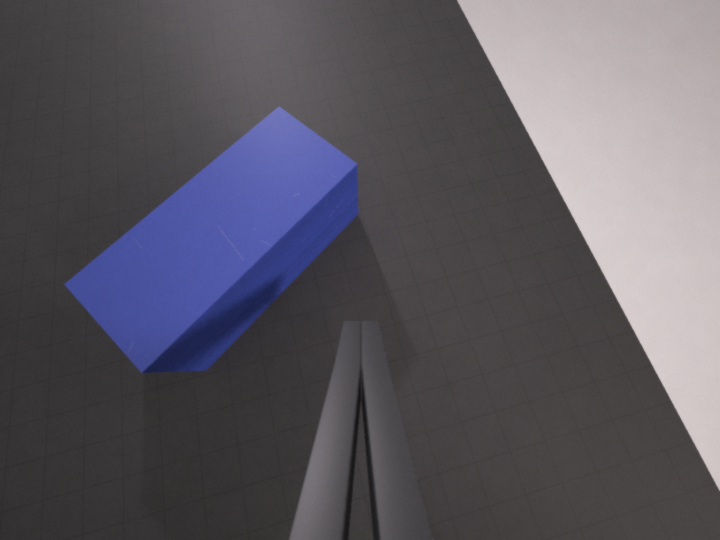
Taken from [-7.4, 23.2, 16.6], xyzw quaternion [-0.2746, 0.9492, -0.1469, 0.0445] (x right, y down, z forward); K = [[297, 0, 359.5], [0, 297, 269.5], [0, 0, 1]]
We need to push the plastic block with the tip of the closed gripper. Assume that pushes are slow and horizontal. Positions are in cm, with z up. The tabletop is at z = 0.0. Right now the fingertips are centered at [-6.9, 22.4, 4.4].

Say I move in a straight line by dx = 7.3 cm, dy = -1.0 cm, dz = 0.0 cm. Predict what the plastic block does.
It slides along with almost no turn.

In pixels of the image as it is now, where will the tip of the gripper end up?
[235, 232]

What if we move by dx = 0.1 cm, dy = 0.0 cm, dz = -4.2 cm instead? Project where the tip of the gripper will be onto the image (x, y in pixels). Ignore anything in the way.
[360, 345]
